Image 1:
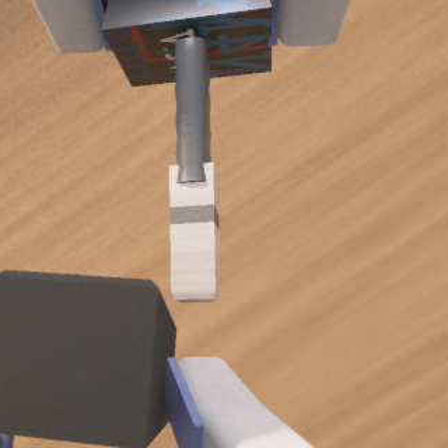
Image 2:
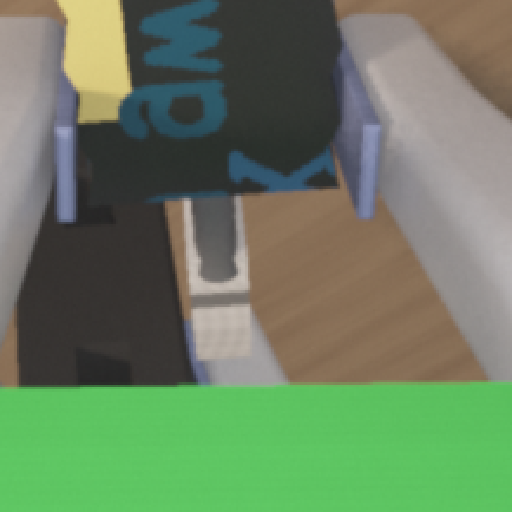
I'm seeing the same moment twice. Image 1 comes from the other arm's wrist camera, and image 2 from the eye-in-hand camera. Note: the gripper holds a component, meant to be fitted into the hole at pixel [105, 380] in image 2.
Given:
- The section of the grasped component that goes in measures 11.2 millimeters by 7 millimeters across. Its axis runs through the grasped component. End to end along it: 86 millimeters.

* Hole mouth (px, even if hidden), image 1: [98, 293]
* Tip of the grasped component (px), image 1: [196, 300]
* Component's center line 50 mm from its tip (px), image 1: [192, 6]
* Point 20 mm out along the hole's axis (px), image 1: [109, 173]
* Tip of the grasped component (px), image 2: [221, 326]
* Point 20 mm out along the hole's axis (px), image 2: [103, 275]
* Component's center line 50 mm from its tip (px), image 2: [200, 47]
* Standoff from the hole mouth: 0.7 mm
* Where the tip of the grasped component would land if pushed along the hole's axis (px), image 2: [221, 329]
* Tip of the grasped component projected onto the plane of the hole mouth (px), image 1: [196, 304]

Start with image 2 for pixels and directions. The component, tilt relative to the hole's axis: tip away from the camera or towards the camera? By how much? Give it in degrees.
Away, 3.6 degrees

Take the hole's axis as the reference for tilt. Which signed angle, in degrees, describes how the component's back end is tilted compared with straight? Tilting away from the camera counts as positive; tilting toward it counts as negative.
-3.6°

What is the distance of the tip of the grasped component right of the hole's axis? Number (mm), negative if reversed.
+14.6

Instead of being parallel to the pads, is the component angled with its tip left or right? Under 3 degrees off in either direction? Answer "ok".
Right

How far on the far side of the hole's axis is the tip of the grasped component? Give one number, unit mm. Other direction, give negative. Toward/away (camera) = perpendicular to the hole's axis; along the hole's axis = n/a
+8.4

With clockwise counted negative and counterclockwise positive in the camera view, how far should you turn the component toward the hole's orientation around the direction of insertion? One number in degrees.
+4.9°

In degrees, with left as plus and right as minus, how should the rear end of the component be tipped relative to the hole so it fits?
-5.0°

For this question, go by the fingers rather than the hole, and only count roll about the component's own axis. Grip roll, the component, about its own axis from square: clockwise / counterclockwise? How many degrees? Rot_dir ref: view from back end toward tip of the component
Counterclockwise, 0.2 degrees

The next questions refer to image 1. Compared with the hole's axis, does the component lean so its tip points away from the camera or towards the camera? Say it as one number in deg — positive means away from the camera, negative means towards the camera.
+2.4

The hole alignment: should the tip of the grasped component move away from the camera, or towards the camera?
Towards

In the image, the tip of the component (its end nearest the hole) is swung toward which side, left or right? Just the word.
right

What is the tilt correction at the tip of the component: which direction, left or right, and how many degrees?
Left, 5.7°
